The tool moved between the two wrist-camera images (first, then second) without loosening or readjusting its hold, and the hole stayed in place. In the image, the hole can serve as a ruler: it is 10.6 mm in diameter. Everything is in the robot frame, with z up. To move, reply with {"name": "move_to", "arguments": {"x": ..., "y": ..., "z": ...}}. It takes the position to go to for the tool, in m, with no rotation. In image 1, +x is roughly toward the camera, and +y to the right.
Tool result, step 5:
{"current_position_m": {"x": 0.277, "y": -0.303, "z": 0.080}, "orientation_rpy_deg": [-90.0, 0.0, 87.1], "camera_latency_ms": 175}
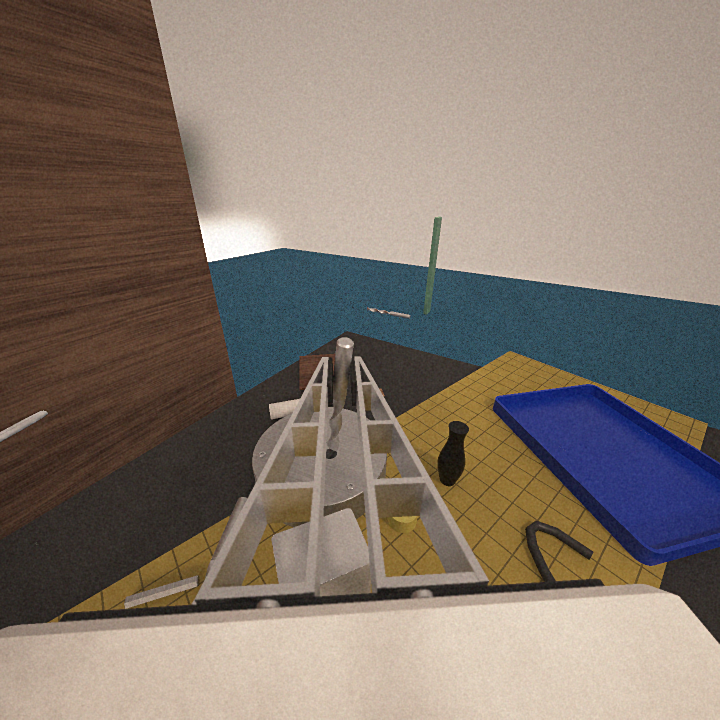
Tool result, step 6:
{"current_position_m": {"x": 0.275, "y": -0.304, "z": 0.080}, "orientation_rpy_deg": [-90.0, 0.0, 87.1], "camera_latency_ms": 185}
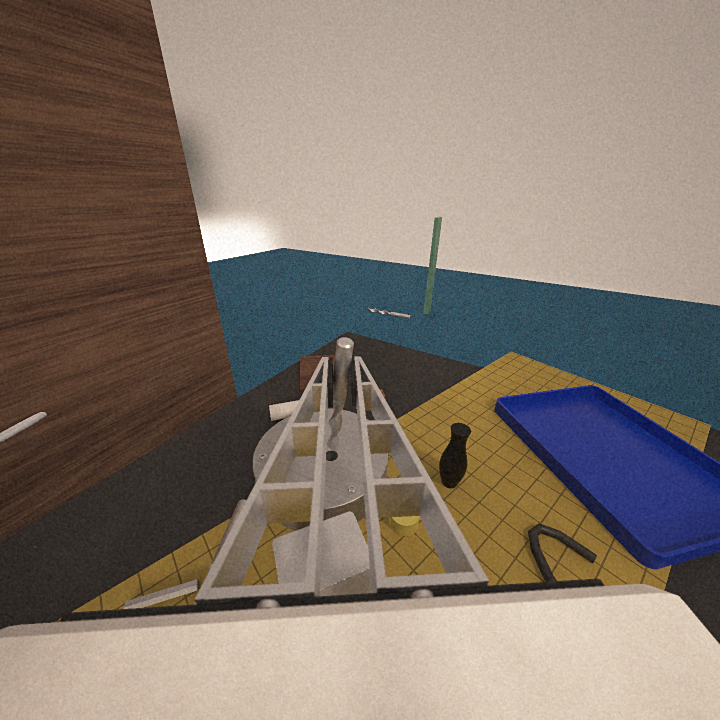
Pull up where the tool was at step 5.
{"x": 0.277, "y": -0.303, "z": 0.080}
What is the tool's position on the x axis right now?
0.275
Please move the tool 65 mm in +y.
{"name": "move_to", "arguments": {"x": 0.275, "y": -0.239, "z": 0.080}}
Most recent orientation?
[-90.0, 0.0, 87.1]
